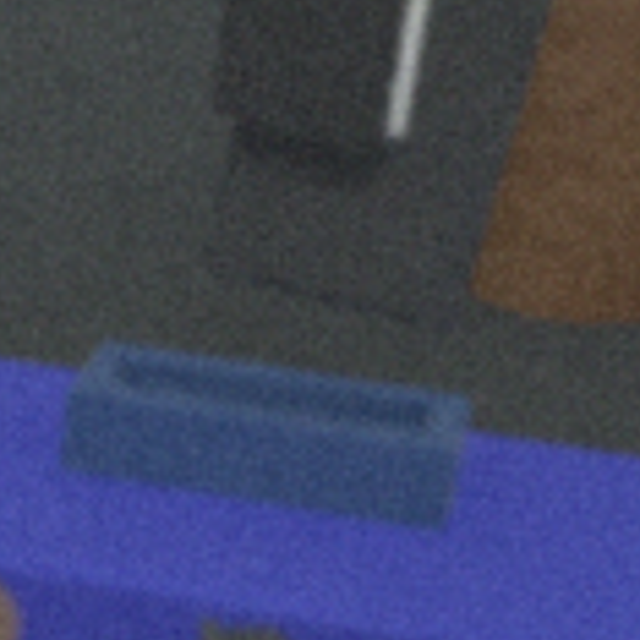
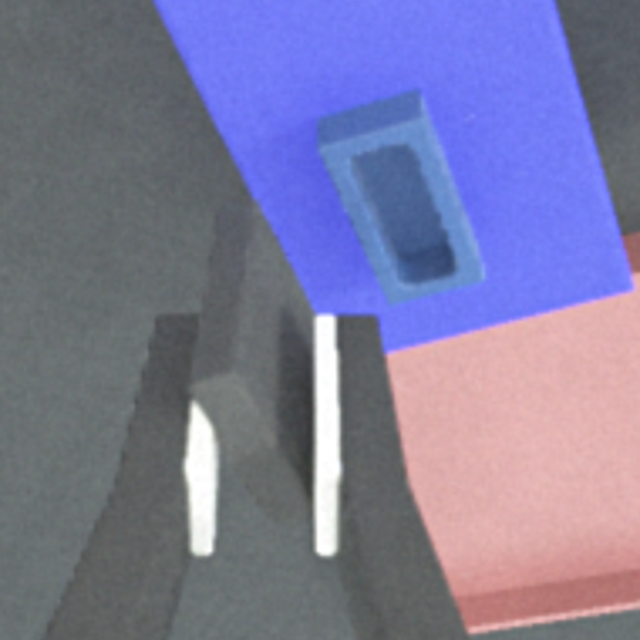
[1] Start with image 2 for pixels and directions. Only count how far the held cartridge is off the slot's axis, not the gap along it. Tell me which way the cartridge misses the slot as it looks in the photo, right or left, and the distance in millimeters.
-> Left, 19 millimeters
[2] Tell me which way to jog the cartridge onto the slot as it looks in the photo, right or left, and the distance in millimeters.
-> Right, 19 millimeters
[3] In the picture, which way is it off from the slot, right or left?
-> left
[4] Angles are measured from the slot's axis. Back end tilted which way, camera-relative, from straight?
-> Toward the camera.
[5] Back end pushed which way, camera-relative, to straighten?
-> Away from the camera.
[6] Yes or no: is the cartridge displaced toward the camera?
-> No
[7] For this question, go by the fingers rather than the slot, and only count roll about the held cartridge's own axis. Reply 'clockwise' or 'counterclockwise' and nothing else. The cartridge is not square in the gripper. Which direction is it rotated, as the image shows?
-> counterclockwise
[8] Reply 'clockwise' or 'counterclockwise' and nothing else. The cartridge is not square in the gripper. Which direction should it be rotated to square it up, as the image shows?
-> clockwise
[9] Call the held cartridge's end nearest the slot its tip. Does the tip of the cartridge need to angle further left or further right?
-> Further left
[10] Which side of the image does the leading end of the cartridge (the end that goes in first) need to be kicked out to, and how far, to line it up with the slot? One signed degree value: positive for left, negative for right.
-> 2°
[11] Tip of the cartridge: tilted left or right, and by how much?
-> Right by 2°
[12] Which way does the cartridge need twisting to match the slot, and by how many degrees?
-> Clockwise, 3°
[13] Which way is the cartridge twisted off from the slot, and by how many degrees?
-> Counterclockwise, 3°
